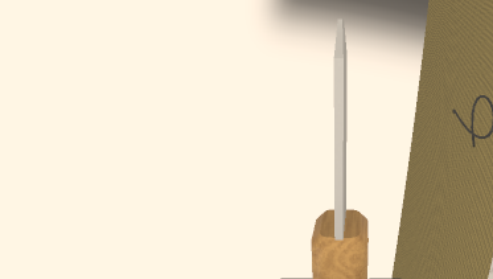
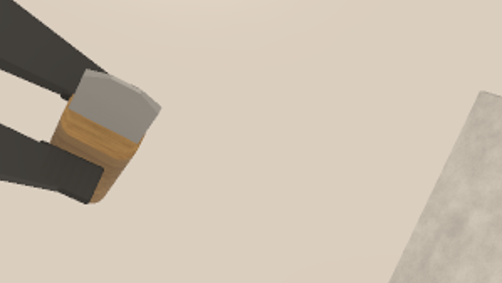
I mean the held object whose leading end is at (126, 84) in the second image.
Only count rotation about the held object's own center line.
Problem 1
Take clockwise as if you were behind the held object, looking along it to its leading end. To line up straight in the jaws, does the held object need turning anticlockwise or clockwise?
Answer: Clockwise
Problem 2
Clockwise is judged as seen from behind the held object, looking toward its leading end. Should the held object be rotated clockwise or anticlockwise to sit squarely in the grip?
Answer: Clockwise
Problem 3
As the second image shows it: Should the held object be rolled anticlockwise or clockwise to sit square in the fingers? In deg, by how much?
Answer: Anticlockwise, 3 degrees
